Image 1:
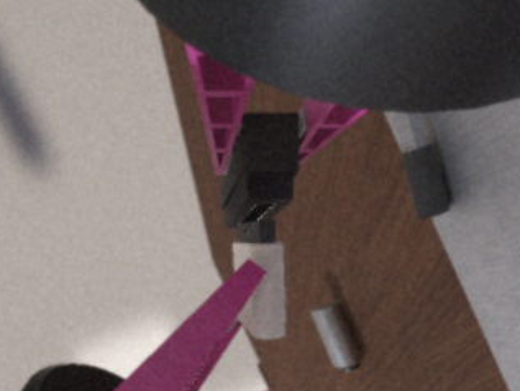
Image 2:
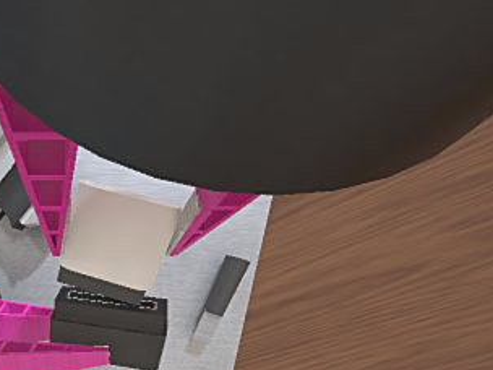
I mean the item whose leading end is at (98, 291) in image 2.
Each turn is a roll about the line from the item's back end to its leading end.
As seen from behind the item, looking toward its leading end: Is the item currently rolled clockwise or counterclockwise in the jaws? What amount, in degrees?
16.7° clockwise

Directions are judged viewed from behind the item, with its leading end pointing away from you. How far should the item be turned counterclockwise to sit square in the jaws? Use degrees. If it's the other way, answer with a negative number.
16.7

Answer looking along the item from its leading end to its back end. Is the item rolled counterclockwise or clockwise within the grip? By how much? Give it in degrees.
16.7° counterclockwise
